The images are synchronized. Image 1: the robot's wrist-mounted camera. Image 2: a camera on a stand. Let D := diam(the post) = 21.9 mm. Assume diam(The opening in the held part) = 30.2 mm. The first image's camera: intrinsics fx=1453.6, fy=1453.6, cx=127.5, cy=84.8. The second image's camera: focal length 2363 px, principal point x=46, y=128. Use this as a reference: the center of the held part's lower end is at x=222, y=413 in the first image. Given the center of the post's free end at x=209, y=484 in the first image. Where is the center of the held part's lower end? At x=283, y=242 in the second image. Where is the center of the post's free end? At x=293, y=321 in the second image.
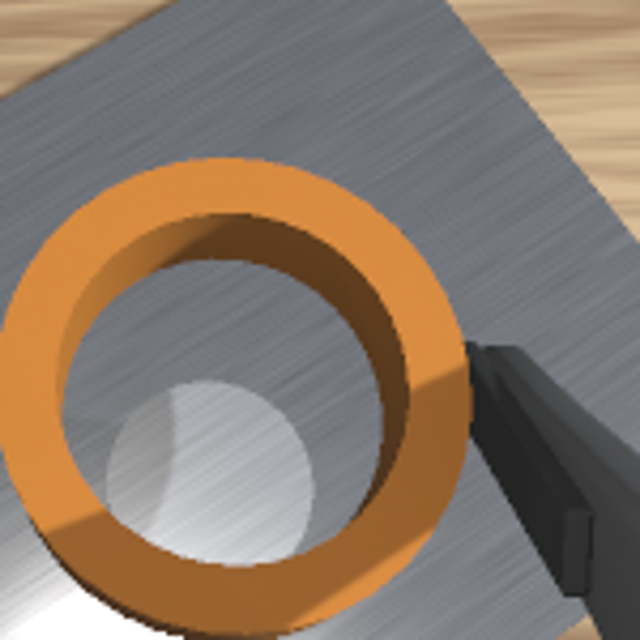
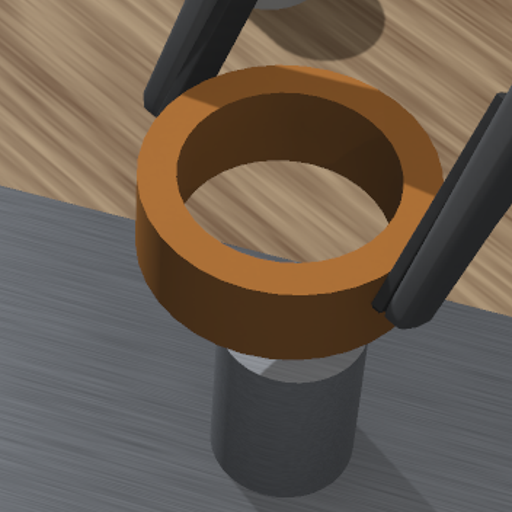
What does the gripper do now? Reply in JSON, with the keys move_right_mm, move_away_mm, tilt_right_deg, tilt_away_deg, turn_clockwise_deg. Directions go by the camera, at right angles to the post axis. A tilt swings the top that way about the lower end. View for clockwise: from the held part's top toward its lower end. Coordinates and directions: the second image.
{"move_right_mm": 2.5, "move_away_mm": 2.4, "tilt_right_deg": 0, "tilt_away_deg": 0, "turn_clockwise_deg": 0}
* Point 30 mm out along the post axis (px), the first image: x=228, y=431
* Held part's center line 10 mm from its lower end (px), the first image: x=229, y=390
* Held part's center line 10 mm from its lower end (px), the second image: x=287, y=194
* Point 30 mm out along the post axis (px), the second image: x=307, y=184
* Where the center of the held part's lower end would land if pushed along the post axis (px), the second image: x=274, y=333
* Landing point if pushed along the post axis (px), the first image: x=210, y=451
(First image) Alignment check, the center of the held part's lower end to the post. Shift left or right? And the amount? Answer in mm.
0.1 mm left
